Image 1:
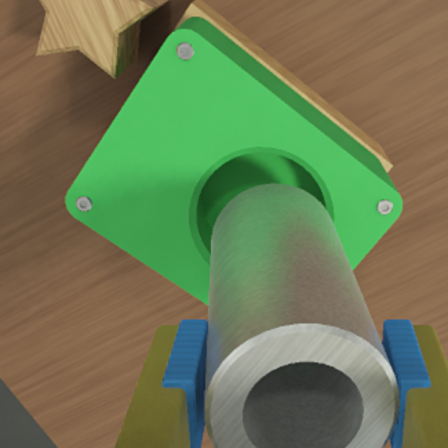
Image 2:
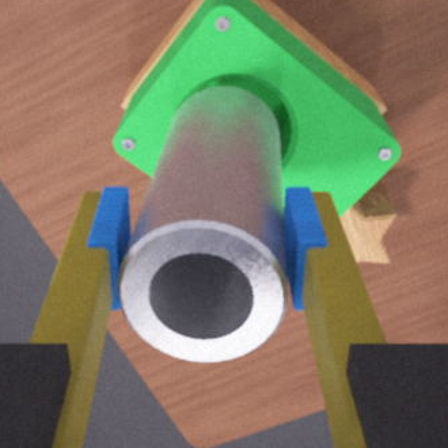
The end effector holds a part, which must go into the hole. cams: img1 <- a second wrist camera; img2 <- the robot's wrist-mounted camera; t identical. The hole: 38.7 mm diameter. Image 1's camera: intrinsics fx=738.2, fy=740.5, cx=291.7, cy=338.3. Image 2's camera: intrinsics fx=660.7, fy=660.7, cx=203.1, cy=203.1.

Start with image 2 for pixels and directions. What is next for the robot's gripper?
Tilt the part's tail end 2° right, pivoting on its leading end. Shift the part 3 mm right and 3 mm away from the camera. Then push it straight in.

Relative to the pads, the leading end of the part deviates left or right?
right

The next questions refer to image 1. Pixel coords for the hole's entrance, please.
(261, 219)

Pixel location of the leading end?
(274, 245)

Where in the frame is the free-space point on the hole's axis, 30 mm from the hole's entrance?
(262, 257)

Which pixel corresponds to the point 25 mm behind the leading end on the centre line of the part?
(280, 280)

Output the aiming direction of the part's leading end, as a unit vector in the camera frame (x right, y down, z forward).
[-0.08, -0.46, 0.88]

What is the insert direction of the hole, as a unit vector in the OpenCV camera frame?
[-0.04, -0.46, 0.88]

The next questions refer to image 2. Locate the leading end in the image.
(224, 139)

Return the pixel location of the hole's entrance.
(234, 135)

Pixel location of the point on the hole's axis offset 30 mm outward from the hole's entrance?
(234, 172)

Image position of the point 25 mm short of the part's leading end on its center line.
(219, 172)

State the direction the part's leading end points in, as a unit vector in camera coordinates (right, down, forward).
[0.08, -0.46, 0.88]

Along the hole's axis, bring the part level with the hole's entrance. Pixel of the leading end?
(224, 125)

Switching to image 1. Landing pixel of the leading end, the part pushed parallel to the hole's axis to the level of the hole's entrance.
(273, 230)
